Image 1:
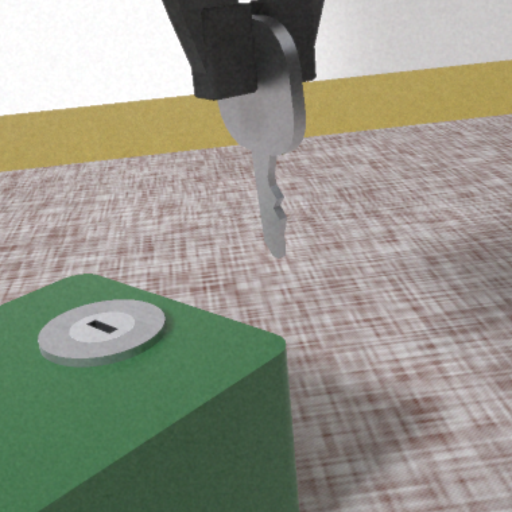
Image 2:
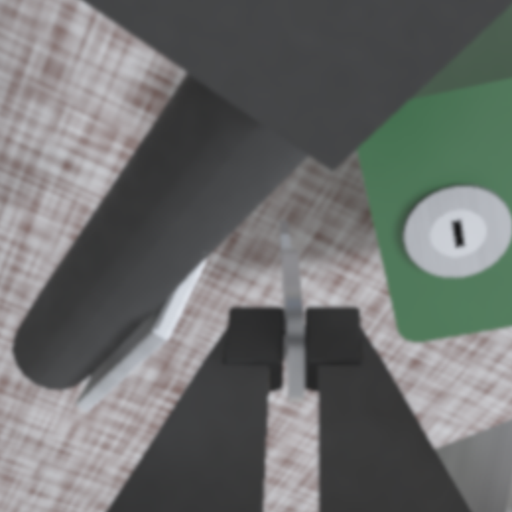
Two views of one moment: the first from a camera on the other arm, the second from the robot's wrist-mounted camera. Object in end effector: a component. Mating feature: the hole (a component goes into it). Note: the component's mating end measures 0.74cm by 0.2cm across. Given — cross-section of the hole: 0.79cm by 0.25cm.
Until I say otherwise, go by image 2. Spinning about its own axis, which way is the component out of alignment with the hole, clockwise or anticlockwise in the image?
It's out clockwise.
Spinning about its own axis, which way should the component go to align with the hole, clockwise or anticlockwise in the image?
It should go anticlockwise.
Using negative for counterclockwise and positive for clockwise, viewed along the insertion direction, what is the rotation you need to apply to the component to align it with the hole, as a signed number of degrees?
-13°
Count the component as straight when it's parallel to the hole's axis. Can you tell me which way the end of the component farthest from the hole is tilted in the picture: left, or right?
Right
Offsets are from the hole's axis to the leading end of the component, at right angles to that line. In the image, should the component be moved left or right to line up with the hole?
Right
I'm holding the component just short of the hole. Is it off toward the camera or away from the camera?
It's off toward the camera.
